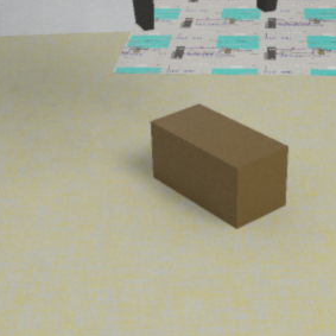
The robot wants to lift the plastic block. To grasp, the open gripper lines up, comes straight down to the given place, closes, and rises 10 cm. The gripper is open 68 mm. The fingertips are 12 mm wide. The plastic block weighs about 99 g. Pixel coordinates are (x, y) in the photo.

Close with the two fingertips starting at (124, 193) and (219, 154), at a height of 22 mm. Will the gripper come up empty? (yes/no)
yes
